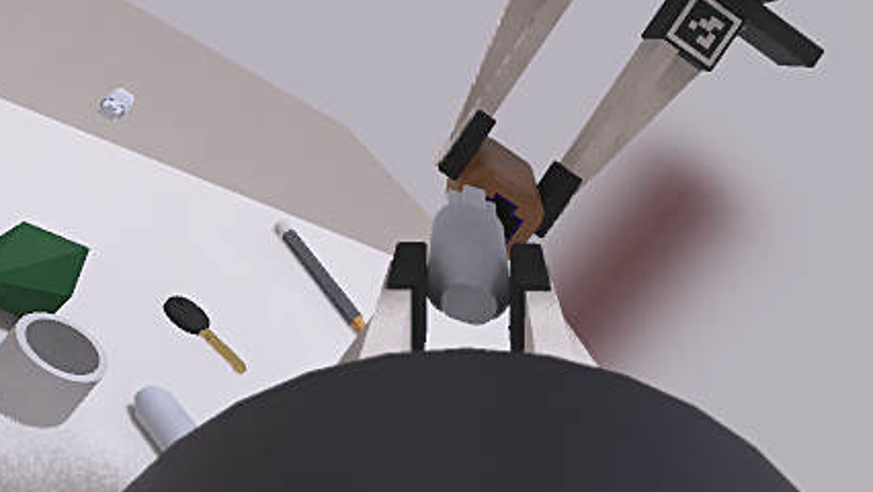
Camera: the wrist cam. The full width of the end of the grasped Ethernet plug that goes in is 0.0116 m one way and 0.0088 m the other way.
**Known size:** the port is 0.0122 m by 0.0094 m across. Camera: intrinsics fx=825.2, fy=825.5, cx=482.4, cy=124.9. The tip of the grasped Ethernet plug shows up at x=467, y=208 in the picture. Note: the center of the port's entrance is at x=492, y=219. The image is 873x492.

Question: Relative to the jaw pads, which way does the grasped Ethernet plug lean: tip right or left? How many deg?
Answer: 1° left

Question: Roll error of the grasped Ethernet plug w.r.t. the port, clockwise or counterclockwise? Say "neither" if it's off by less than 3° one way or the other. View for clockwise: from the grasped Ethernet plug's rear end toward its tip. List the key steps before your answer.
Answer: Across its tip, its midline runs from x=444, y=200 to x=490, y=215
Matched to the port, that would run from x=447, y=194 to x=487, y=221
So it's rolled about 16° counterclockwise
So: Counterclockwise

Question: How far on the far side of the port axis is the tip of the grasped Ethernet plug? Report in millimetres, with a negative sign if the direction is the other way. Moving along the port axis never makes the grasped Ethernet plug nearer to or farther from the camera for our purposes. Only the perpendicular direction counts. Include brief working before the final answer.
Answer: Tip at x=467, y=208, port at x=492, y=219
Gap along the axis ≈ 11.6 mm
Pushed straight in, it lands at x=467, y=193
Its miss has a component of 26.8 px toward the camera
Scale that way ≈ 3.78 px/mm
Offset = 26.8 / 3.78 = 7.1 mm
So: -7.1

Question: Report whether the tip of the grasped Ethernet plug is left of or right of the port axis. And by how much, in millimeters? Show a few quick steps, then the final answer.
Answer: Tip at x=467, y=208, port at x=492, y=219
Gap along the axis ≈ 11.6 mm
Pushed straight in, it lands at x=467, y=193
Its miss has a component of 24.2 px left
Scale that way ≈ 3.96 px/mm
Offset = 24.2 / 3.96 = 6.1 mm
So: 6.1 mm left
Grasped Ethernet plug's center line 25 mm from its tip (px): x=468, y=247
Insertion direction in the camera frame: [-0.01, -0.22, 0.98]
